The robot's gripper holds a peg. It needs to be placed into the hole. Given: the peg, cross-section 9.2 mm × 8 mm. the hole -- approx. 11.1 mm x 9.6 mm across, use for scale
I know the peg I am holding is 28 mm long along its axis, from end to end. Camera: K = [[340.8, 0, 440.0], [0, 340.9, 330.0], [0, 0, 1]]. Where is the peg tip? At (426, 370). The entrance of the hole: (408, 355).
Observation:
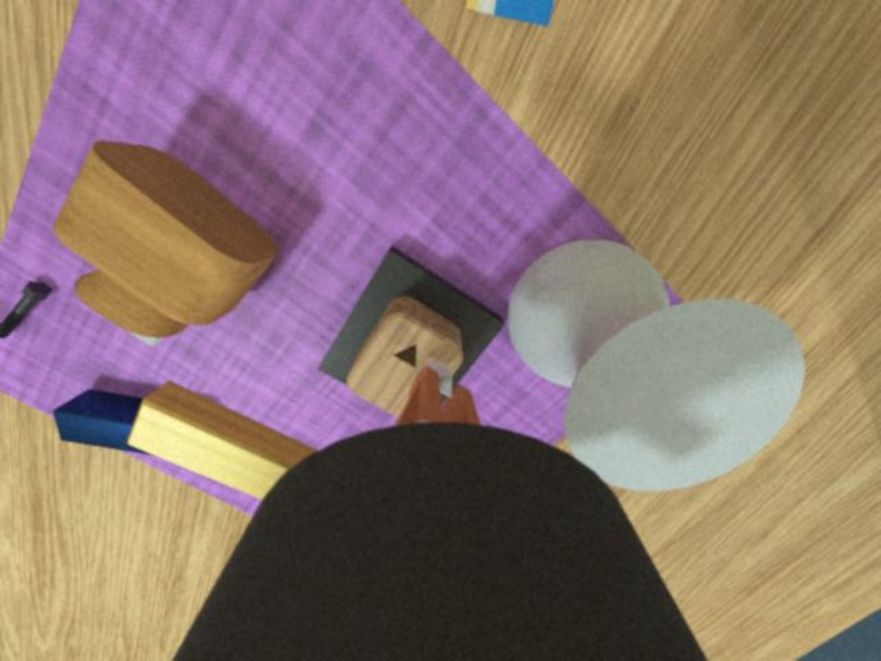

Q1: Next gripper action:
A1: Tilt the peg's rear end 11 degrees to the left and 22 degrees away from the viewer, pivoting on its leading end. Roll it 5 degrees clockwise, as seen from its rear end. Move the peg 8.1 mm to the left and 2.6 mm toward the viewer. Then push it straight in.
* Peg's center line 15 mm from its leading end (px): (435, 378)
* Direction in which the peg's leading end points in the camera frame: [-0.24, -0.05, 0.97]
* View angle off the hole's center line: 28 degrees
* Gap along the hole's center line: 5.8 mm
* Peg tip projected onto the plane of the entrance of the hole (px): (427, 363)
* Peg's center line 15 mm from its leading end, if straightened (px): (425, 392)
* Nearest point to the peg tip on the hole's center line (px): (407, 362)
